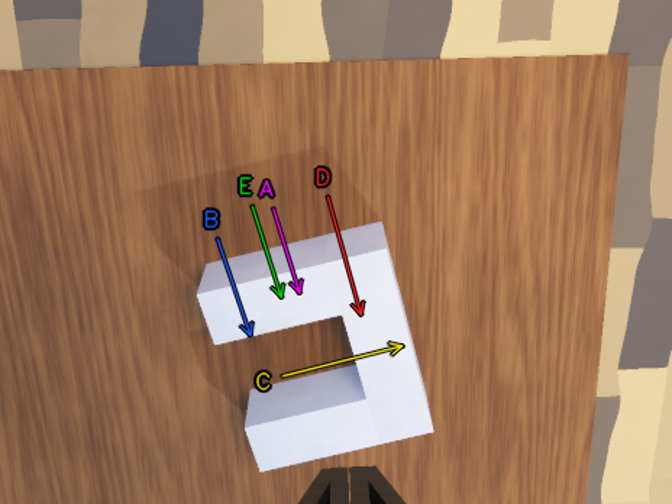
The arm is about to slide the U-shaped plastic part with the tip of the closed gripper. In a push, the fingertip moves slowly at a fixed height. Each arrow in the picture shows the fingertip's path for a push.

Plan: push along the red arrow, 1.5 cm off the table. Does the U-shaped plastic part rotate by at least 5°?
Yes.
